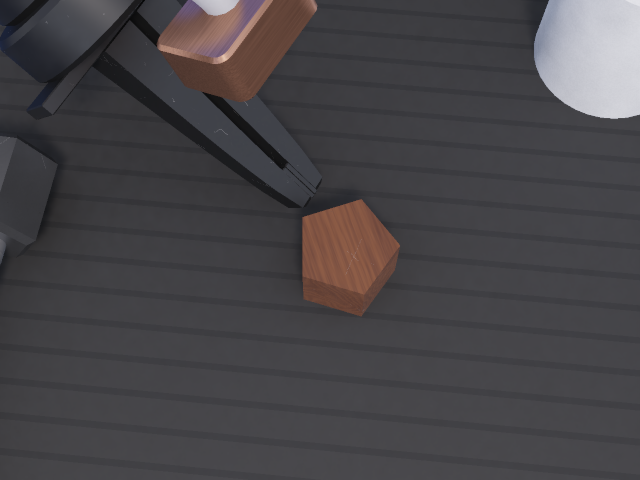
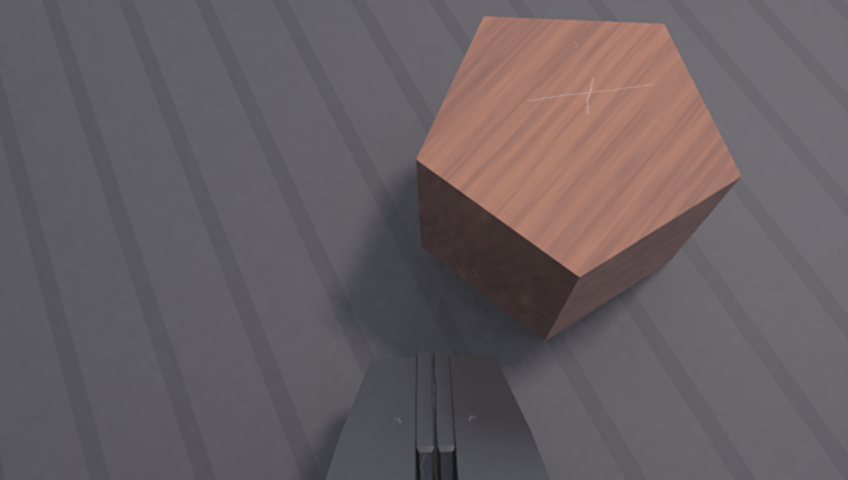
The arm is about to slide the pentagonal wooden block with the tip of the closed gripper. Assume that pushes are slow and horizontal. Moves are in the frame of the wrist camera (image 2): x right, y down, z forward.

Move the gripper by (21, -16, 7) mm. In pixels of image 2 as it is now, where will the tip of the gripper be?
(557, 277)

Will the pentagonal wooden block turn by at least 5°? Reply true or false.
true
